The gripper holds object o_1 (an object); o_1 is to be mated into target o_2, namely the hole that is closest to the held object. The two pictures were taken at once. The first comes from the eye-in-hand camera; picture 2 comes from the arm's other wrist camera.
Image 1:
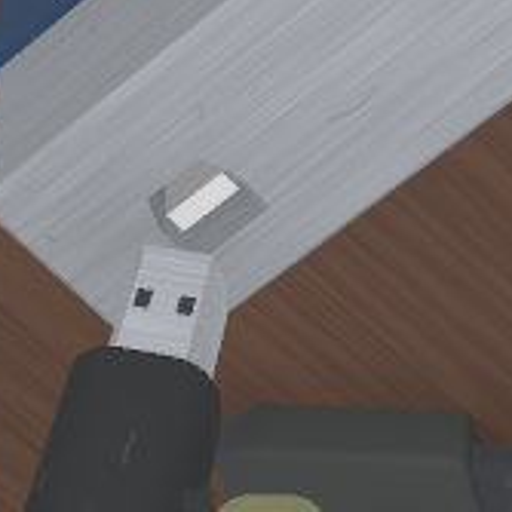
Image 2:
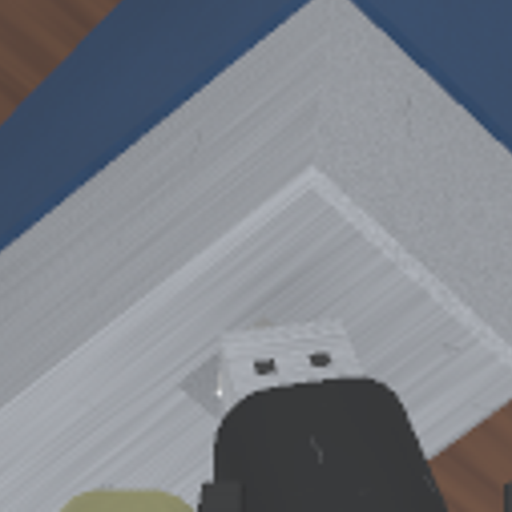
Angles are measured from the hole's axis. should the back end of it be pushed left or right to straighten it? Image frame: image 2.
left
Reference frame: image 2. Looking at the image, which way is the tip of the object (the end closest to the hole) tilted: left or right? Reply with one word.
left
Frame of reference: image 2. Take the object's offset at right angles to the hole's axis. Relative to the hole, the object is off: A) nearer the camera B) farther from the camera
A
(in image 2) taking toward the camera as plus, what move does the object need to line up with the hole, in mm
-4 mm
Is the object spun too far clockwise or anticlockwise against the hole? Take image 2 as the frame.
clockwise
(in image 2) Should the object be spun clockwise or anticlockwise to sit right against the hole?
anticlockwise
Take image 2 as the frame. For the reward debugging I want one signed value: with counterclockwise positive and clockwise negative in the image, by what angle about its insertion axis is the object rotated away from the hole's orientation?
-42°
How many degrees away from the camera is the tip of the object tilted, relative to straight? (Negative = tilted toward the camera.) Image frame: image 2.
15°
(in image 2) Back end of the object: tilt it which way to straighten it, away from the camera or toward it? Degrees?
Away from the camera, 15°
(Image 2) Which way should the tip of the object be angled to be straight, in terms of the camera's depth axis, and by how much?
Toward the camera, 15°
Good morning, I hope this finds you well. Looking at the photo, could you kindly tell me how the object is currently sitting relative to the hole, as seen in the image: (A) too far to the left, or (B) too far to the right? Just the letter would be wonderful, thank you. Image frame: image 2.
B
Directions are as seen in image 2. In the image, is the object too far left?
No
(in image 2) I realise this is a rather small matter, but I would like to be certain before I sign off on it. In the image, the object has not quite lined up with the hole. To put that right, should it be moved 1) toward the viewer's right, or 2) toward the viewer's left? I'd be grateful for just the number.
2
